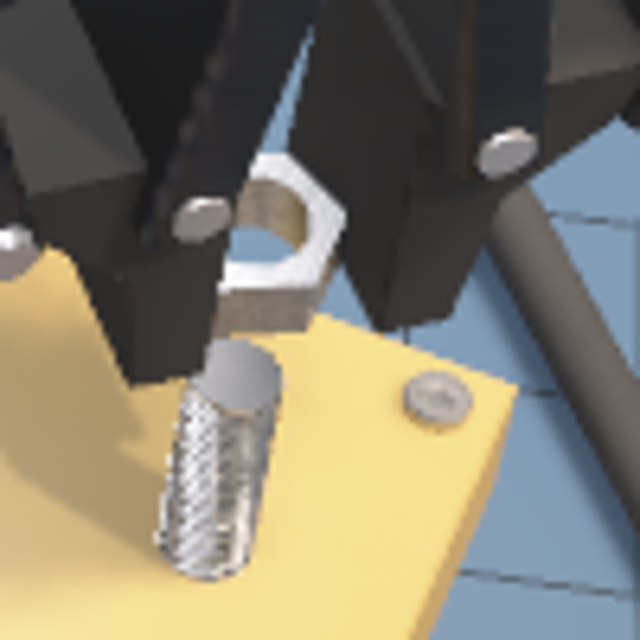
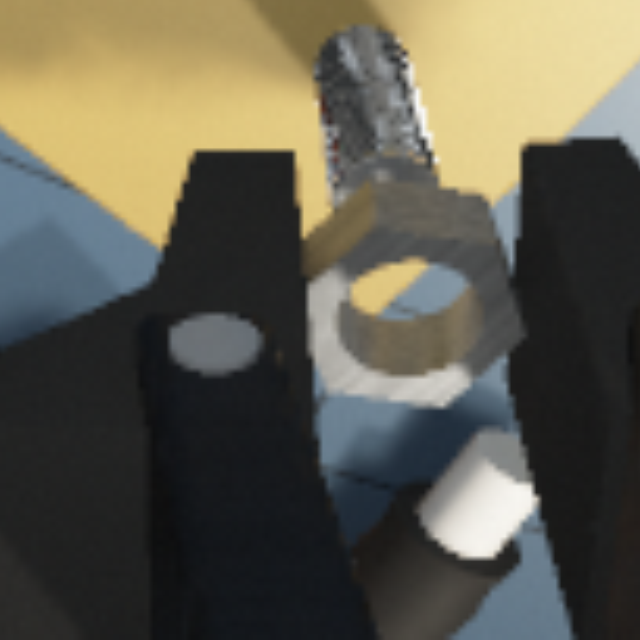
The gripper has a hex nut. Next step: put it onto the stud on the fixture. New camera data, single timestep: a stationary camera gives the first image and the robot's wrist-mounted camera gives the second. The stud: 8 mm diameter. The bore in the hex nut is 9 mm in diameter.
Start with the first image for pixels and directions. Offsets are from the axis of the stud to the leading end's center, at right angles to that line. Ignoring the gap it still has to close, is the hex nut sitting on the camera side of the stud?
No
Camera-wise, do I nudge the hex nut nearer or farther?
nearer
